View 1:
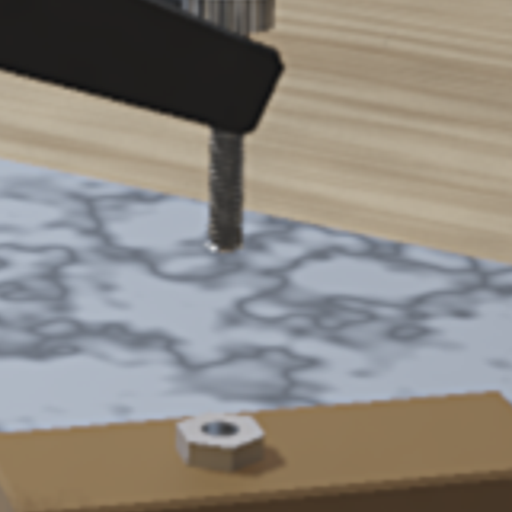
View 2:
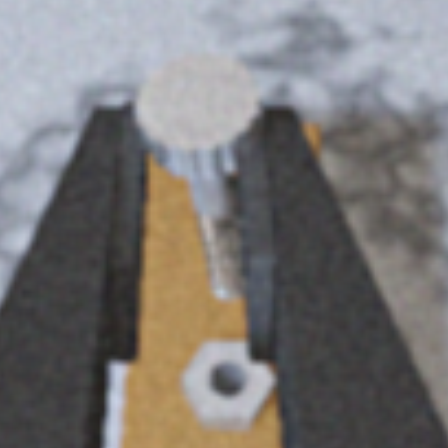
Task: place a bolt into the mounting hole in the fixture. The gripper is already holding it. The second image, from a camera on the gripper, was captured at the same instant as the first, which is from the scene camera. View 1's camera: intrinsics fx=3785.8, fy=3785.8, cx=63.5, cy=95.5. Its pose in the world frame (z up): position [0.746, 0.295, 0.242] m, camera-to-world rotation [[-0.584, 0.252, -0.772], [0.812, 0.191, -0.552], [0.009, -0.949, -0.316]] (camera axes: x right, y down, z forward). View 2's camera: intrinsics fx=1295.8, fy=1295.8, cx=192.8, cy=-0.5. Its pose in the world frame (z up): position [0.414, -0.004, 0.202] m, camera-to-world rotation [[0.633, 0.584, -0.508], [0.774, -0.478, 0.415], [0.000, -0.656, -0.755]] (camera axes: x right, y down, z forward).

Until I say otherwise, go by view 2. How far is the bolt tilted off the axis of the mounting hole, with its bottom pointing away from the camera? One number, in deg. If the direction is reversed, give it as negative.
-1
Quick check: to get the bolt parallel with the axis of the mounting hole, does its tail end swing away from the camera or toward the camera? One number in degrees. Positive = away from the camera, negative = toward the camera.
-1
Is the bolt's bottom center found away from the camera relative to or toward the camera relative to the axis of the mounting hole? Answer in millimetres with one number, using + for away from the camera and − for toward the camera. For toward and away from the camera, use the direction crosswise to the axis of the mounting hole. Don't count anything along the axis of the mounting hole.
0.1
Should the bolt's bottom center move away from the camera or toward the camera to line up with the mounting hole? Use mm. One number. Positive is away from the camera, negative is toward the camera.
-0.1
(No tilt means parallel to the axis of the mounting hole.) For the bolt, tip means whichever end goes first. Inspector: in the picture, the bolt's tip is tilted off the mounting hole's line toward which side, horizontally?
Right
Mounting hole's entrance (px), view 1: [220, 429]
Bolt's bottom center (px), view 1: [225, 248]
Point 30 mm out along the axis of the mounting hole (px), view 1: [225, 215]
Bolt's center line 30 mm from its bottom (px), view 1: [228, 20]
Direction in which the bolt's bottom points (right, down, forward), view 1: [-0.01, 0.98, 0.20]
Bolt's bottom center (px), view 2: [232, 282]
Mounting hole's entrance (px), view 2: [227, 379]
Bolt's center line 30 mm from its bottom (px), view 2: [202, 124]
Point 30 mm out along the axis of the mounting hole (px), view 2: [233, 262]
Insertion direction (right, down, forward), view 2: [0.00, 0.66, 0.75]
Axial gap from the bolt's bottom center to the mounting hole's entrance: 25.4 mm
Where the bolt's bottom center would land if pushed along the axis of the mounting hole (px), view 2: [227, 378]
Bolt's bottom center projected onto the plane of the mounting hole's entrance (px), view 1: [220, 429]
